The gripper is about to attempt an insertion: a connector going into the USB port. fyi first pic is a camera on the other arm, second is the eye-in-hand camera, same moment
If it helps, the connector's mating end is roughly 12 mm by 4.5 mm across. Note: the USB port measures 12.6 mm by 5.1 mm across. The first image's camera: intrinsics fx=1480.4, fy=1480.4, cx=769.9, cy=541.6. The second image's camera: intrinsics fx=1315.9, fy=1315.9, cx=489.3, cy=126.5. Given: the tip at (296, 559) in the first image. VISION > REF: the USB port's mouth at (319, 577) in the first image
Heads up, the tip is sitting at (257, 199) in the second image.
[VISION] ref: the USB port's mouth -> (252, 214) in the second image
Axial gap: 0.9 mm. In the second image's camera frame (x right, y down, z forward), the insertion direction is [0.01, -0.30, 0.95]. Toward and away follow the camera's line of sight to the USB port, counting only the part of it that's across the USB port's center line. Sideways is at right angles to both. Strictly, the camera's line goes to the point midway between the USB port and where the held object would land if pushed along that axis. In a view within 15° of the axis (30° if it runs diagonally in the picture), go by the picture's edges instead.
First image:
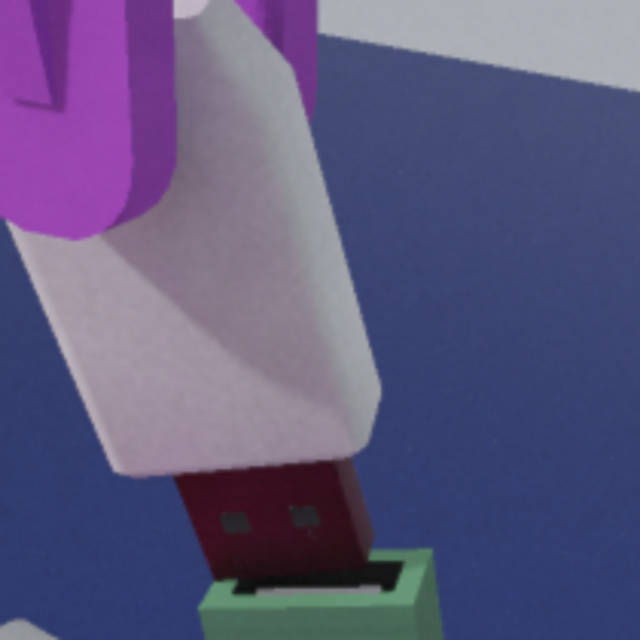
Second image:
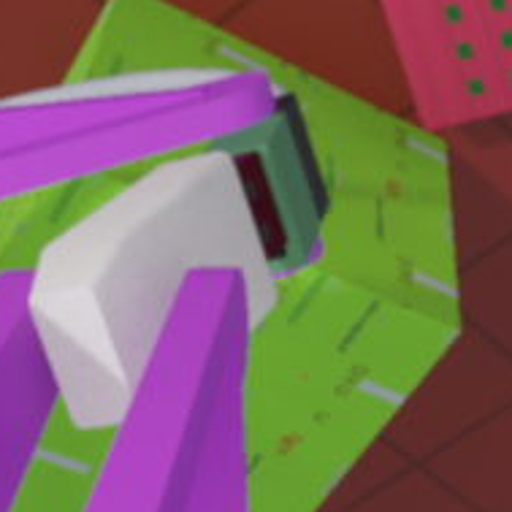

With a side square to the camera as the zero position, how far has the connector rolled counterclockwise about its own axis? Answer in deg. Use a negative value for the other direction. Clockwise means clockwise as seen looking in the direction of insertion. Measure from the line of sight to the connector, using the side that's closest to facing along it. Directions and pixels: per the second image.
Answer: -27

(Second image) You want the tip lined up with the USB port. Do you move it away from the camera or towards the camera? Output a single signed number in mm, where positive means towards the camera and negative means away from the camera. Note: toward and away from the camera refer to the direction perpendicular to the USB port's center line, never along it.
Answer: -2

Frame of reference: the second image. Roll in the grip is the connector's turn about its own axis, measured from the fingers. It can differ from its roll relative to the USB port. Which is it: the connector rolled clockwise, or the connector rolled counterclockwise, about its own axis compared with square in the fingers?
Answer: counterclockwise

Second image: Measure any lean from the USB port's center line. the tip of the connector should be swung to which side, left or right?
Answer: left

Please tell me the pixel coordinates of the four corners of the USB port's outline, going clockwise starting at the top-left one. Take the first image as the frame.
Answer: (247, 563), (406, 560), (394, 593), (228, 596)

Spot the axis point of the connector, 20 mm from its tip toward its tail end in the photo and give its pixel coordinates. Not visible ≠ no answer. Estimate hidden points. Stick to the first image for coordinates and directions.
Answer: (220, 340)

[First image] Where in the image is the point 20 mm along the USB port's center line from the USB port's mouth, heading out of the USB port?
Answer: (278, 338)

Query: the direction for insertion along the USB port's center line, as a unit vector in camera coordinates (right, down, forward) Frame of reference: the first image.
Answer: [0.00, 0.87, 0.49]

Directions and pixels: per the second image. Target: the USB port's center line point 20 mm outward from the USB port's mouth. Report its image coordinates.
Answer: (219, 284)

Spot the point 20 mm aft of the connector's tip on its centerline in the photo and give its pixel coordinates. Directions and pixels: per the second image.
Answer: (190, 260)

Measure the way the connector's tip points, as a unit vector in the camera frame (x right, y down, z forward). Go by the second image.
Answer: [0.19, -0.27, 0.94]

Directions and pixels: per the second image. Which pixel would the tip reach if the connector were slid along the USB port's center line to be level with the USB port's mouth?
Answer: (259, 196)

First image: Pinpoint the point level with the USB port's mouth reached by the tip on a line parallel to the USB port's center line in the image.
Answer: (297, 569)
